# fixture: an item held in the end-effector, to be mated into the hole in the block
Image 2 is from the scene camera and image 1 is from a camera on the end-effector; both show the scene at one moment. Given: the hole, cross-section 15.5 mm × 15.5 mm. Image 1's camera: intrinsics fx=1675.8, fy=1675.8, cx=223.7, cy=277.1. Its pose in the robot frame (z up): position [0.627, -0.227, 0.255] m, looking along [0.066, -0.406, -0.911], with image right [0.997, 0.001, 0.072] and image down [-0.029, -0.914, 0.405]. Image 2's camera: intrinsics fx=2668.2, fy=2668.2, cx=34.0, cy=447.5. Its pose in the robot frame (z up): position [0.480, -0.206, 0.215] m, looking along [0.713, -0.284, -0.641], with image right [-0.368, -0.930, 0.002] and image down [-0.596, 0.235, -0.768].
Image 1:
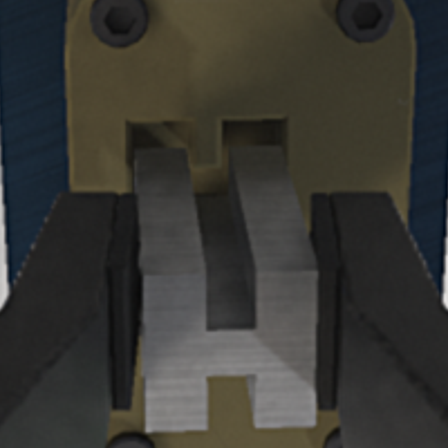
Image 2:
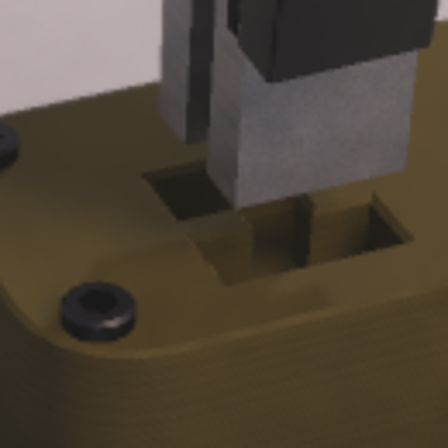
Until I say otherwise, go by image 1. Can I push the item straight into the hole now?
Yes. It's lined up and straight, so slide it straight in.
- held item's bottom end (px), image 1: (207, 215)
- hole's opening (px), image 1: (207, 193)
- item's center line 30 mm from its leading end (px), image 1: (230, 348)
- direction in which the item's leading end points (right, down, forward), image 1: [-0.07, -0.41, 0.91]
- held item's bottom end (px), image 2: (279, 140)
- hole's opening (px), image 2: (275, 207)
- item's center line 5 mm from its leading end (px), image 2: (283, 86)
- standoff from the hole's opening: 7 mm
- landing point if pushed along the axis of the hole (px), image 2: (274, 209)
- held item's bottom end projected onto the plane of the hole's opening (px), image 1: (203, 191)

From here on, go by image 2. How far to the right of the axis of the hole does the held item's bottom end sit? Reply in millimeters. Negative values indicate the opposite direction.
0
